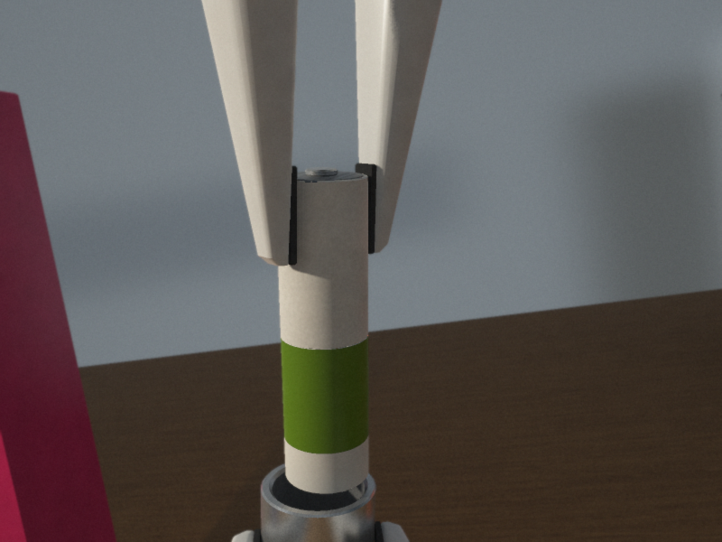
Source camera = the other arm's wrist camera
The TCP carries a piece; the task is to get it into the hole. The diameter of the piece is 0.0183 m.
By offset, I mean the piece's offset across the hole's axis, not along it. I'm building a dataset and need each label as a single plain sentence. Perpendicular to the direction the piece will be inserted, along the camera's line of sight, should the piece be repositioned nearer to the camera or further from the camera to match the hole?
It should be repositioned nearer to the camera.
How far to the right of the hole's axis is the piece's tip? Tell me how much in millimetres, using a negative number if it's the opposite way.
2
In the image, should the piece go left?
Yes
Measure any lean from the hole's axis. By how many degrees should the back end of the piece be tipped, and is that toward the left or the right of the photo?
1.6°, toward the right.
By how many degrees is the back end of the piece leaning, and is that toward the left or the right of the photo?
1.6°, toward the left.
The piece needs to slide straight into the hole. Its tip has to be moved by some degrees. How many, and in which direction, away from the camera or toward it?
2.3 degrees, toward the camera.
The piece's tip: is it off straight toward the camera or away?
Away, by 2.3°.
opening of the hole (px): (318, 483)
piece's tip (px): (327, 471)
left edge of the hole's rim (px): (272, 484)
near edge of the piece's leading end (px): (327, 495)
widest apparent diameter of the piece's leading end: 83 px
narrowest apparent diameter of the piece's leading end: 44 px
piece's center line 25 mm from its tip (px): (325, 365)
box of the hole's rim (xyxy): [272, 461, 364, 509]
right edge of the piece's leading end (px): (368, 470)
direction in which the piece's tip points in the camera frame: [0.00, 0.97, 0.24]
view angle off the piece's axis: 59.3 degrees
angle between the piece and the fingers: 2.8 degrees
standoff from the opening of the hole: 2 mm
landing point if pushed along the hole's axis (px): (327, 478)
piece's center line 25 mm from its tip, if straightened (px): (328, 363)
